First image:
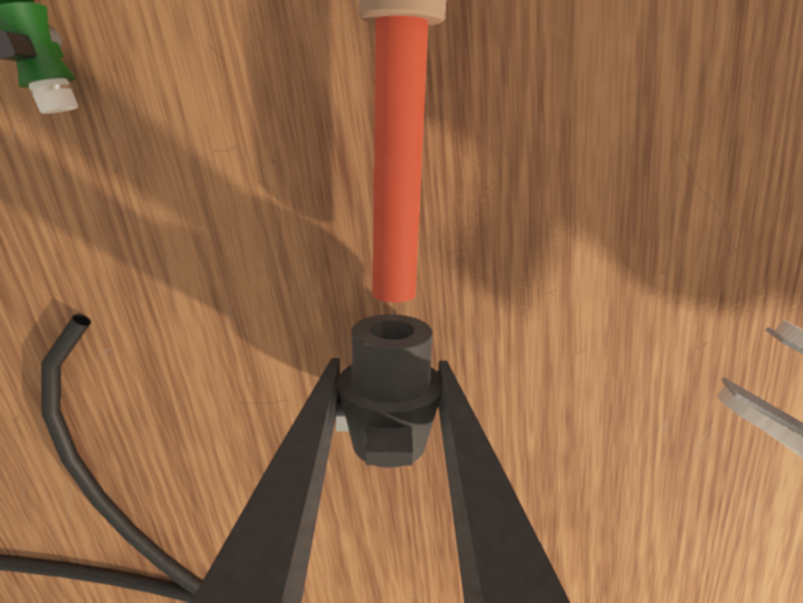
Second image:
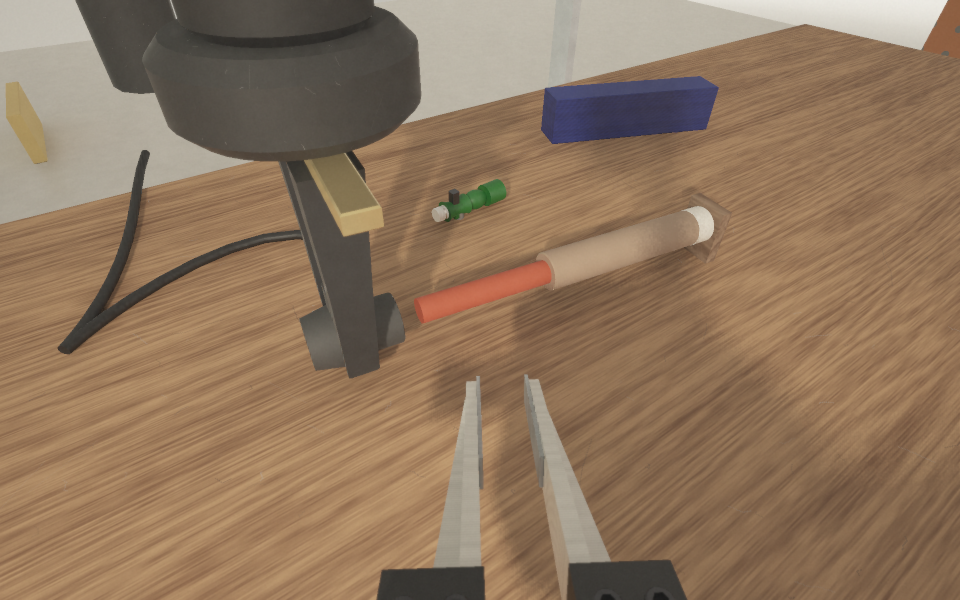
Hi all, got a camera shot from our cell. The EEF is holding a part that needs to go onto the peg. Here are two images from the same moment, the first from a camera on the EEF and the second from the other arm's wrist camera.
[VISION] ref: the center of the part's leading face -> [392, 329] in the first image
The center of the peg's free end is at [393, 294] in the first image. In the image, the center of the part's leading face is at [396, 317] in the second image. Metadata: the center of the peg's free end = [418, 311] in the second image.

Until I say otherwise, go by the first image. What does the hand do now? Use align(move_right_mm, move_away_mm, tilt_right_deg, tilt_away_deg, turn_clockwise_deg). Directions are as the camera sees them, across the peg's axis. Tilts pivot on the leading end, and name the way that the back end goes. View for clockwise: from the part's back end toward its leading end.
align(0.2, 0.4, 0, 0, 0)
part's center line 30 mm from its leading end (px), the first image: [389, 421]
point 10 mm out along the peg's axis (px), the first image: [392, 328]
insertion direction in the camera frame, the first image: [0.03, -0.93, -0.37]
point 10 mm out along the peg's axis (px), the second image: [397, 317]
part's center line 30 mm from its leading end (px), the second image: [326, 338]
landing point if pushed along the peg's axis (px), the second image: [418, 310]
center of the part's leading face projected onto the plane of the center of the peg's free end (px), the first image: [393, 294]
